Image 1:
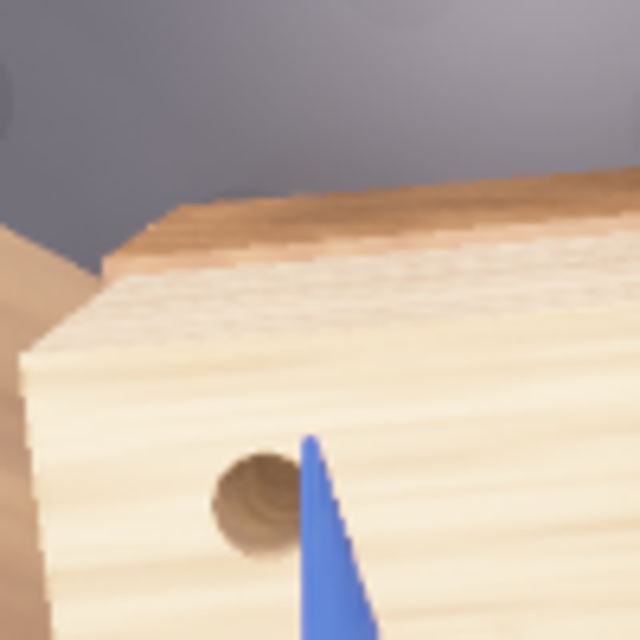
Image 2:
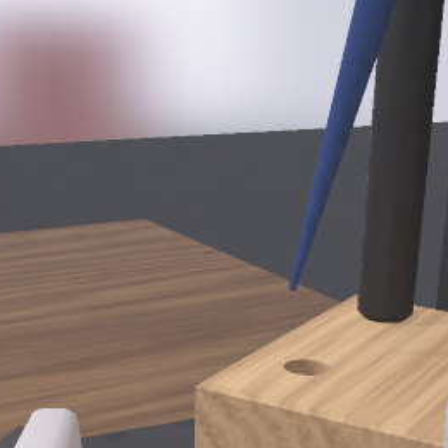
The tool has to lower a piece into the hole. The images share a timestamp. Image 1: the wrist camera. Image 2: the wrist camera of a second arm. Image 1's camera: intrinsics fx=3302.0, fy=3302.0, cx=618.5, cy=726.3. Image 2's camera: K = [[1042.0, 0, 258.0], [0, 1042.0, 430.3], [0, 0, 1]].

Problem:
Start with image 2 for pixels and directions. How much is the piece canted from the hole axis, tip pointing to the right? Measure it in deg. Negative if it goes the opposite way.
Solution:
-13
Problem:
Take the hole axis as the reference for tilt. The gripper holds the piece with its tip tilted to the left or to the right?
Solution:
The tip is tilted to the left.
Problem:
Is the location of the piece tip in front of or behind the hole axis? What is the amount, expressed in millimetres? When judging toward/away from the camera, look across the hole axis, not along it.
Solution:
behind, 5 mm
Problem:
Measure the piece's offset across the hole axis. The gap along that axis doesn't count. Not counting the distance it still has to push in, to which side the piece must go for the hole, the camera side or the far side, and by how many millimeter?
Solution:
To the camera side, 5 mm.
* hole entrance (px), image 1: [266, 506]
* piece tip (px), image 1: [310, 444]
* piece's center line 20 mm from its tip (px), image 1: [331, 583]
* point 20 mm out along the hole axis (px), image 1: [234, 571]
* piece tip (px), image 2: [291, 289]
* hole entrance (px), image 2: [306, 367]
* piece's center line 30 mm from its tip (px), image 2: [358, 61]
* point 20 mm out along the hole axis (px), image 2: [315, 217]
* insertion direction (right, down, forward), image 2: [-0.04, 0.92, 0.40]
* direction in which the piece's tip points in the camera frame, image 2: [-0.26, 0.88, 0.40]
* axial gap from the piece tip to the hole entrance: 9 mm
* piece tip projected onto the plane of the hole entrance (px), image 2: [288, 353]
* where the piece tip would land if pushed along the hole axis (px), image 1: [321, 421]
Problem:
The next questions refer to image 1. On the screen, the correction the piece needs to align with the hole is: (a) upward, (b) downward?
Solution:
(b) downward
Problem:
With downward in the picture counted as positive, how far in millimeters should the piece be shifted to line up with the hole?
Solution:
+5 mm
